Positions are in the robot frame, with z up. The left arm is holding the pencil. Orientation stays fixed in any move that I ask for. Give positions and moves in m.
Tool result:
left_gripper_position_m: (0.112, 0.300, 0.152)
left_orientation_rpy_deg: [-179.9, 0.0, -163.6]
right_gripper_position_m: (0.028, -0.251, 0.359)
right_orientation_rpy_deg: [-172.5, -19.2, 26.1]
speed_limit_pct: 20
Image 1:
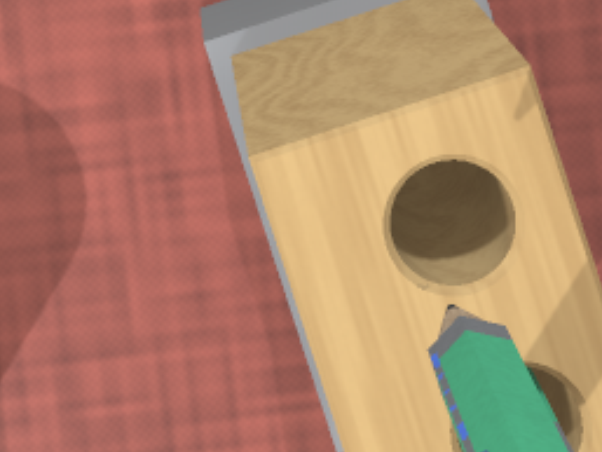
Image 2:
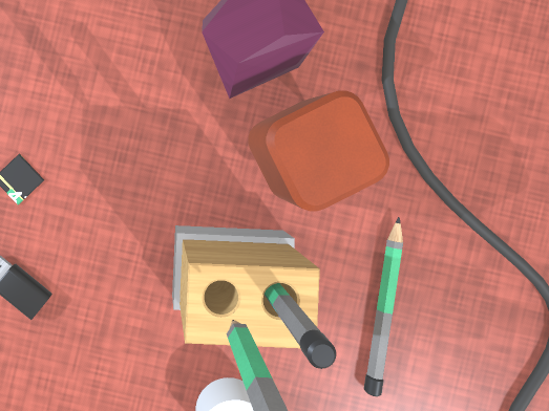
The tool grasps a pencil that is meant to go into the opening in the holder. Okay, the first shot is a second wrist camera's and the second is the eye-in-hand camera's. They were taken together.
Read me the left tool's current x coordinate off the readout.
0.112 m

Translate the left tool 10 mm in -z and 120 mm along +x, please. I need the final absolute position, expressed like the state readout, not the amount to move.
(0.232, 0.300, 0.142)
